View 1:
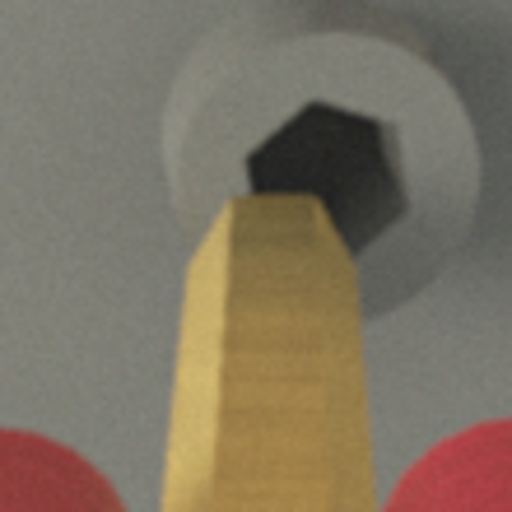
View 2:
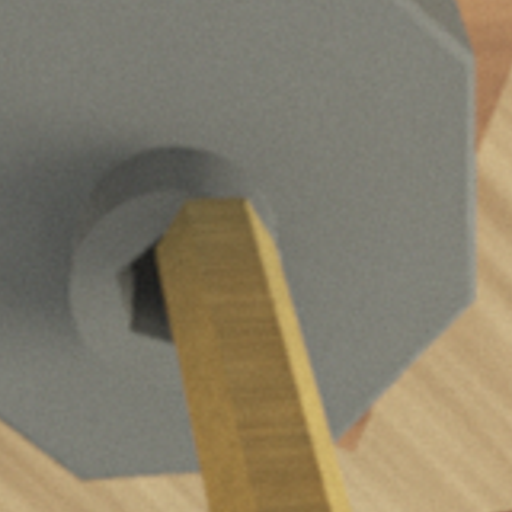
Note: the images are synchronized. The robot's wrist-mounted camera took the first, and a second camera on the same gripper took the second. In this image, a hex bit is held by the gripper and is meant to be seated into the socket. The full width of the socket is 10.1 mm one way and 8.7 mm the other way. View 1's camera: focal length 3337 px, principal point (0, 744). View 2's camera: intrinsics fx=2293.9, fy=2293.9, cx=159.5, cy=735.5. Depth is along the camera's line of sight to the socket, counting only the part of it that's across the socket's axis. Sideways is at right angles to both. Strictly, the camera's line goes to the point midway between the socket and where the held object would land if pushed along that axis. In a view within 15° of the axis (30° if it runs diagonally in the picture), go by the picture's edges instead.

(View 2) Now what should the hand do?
Tilt the hex bit's back end 6° left and 5° closer to the camera, pivoting on its leading end. Twist it 19° clockwise, as seen from its back end. Shift the hex bit 3.1 mm left and 4.5 mm farther from the camera. Then push it straight in.
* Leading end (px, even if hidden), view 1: (272, 265)
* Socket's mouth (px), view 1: (327, 184)
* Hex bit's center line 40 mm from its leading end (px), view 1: (270, 468)
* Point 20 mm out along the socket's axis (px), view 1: (373, 297)
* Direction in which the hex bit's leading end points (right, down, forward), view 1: [0.08, -0.37, 0.93]
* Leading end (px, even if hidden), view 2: (214, 242)
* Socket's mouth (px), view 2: (175, 292)
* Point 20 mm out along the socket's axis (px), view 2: (173, 400)
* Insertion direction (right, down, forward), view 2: [0.01, -0.56, 0.83]
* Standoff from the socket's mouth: 0.7 mm
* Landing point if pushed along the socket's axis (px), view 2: (214, 239)
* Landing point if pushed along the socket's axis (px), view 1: (271, 261)

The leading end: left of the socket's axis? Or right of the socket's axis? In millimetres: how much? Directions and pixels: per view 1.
Left, 4.5 mm

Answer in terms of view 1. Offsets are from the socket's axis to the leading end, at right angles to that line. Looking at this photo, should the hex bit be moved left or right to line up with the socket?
It should be moved right.
